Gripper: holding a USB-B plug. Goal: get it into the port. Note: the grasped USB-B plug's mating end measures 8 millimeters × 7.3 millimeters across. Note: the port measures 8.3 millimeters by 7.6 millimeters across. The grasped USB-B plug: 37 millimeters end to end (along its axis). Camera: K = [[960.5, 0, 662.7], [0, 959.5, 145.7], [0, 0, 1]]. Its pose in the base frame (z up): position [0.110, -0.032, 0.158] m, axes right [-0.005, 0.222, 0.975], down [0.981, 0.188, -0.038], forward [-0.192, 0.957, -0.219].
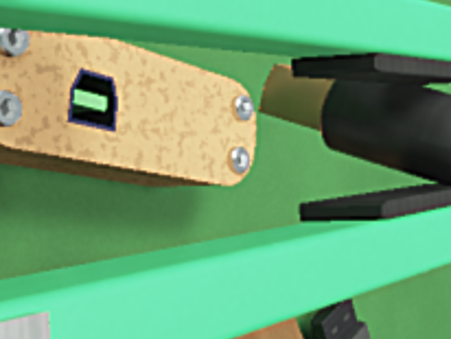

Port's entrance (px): (94, 100)
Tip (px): (279, 88)
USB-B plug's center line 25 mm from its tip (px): (427, 132)
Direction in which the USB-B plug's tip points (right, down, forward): [-0.94, -0.27, 0.22]
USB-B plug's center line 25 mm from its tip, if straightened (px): (434, 79)
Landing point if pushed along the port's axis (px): (75, 99)
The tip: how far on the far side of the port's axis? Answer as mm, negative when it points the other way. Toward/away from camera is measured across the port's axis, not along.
-3.7
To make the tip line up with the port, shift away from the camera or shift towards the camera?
Away
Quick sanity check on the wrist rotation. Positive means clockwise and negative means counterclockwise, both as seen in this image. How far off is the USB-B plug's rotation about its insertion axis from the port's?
-10.8°
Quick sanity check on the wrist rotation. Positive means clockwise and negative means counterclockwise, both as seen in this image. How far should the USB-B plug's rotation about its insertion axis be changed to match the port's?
10.8°
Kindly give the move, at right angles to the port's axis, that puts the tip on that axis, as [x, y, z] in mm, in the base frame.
[-0.9, 3.6, 0.0]
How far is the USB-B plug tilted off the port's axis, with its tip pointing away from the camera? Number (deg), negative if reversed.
+2.6
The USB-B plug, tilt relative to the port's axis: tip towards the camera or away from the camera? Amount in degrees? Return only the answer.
Away, 2.6 degrees
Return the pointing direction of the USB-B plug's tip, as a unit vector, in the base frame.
[-0.30, -0.04, -0.95]
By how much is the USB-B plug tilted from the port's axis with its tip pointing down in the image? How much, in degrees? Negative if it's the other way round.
-17.6
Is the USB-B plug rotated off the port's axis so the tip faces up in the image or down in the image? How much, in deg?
Up, 17.6 degrees
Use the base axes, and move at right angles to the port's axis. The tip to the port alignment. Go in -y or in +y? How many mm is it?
+y, 3.6 mm
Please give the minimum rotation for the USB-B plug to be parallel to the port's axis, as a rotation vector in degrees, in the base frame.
[3, -18, 0]
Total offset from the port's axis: 3.7 mm
